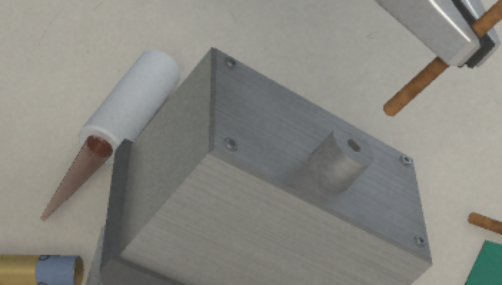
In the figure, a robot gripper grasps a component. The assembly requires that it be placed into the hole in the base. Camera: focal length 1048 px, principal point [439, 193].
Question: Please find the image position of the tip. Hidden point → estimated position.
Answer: [387, 112]
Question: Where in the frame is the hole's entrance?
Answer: [354, 145]
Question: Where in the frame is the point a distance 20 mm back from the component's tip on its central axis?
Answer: [438, 65]
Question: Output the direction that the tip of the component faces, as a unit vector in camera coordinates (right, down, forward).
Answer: [-0.71, 0.59, 0.38]
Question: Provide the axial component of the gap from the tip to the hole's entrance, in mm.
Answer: 14.1
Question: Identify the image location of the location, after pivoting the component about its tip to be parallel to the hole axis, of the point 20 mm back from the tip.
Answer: [434, 63]
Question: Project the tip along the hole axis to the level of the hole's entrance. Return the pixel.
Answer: [355, 145]
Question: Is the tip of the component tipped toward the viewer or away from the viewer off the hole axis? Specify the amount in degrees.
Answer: 3 degrees toward
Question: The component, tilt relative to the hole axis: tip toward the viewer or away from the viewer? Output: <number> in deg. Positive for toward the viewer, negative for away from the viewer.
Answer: 3
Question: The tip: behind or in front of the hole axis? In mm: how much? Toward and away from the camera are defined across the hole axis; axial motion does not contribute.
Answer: 0.7 mm behind
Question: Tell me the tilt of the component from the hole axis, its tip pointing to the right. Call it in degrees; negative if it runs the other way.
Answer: -3
